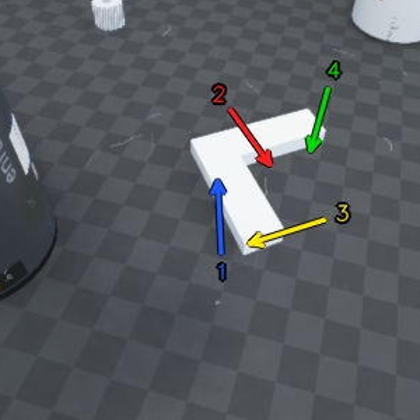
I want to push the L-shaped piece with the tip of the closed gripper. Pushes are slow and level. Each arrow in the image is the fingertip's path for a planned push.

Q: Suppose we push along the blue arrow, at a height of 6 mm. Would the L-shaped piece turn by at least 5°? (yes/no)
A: no
